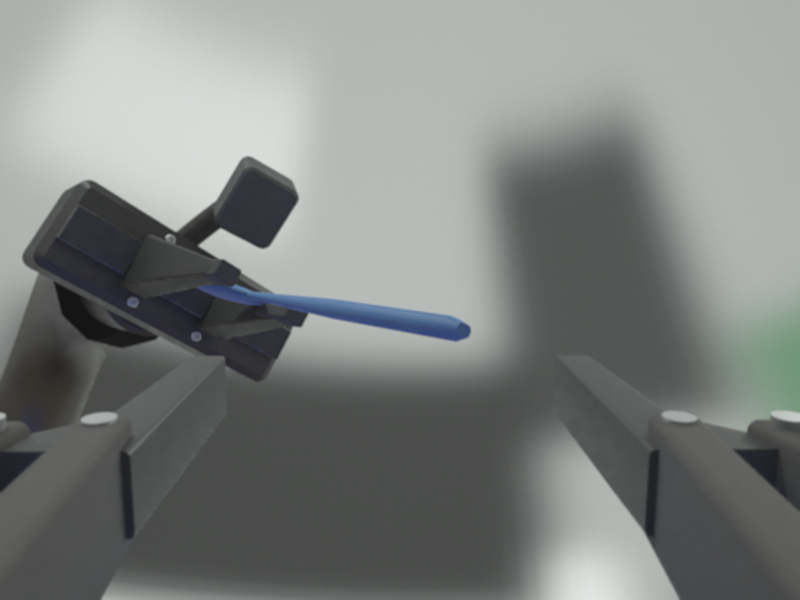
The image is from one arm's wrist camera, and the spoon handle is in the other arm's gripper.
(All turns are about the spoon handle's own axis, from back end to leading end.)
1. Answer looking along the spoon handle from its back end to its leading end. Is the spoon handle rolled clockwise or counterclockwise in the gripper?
Clockwise
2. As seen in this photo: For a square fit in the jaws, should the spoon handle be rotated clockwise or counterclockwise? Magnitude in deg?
10.5° clockwise
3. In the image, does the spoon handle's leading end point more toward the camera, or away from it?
Toward
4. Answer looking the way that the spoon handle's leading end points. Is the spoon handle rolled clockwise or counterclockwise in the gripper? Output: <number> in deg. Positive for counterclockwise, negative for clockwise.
-10.5
